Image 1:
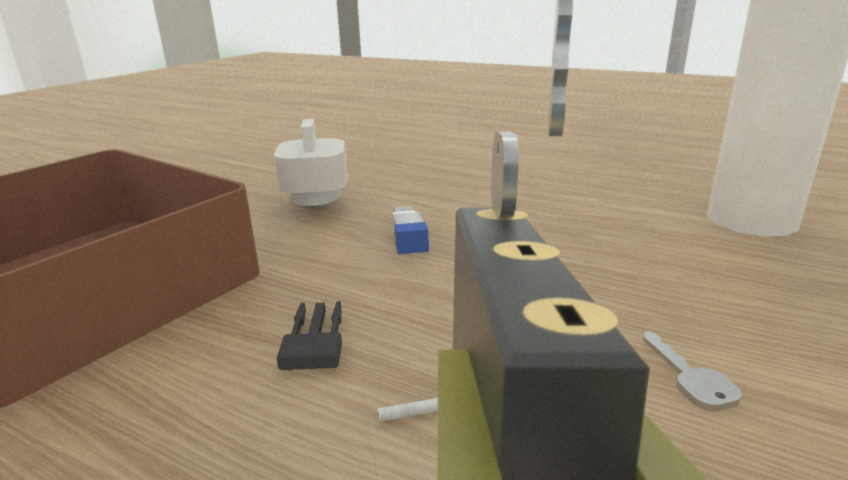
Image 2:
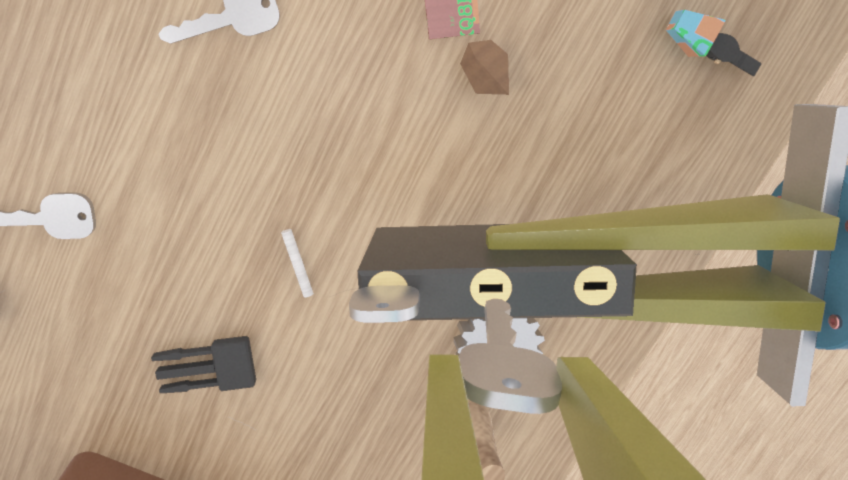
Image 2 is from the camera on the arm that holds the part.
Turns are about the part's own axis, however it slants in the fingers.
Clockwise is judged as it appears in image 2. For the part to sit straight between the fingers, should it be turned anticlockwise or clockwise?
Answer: Anticlockwise
